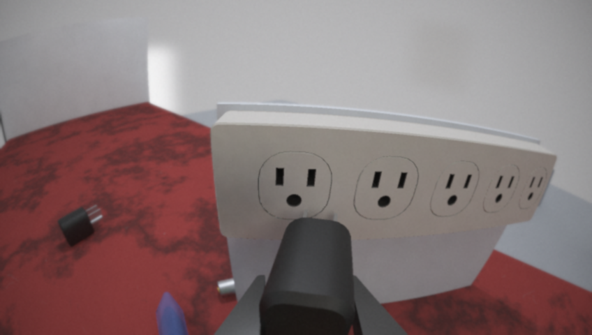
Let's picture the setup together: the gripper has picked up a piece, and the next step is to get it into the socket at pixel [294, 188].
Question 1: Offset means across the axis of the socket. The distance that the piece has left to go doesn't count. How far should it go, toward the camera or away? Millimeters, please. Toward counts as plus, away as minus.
+20.2 mm
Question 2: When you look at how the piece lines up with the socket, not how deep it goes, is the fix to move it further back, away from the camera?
No
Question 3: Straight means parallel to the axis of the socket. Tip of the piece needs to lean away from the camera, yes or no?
No
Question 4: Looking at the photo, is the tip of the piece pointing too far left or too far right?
It's pointing too far right.
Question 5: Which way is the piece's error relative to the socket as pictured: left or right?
Right
